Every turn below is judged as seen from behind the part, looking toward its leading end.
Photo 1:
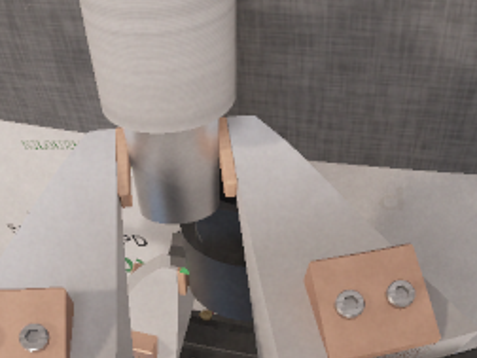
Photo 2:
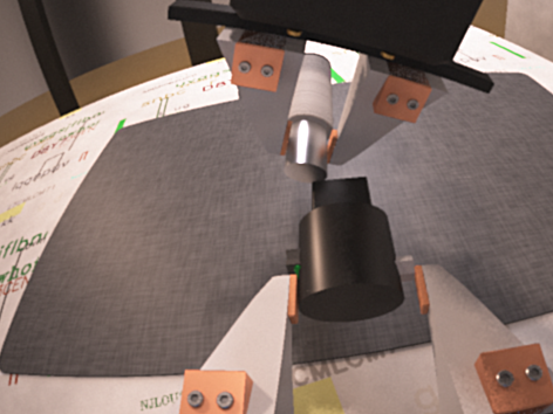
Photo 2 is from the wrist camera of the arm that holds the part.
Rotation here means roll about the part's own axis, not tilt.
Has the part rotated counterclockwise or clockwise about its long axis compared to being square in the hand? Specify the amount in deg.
0 degrees
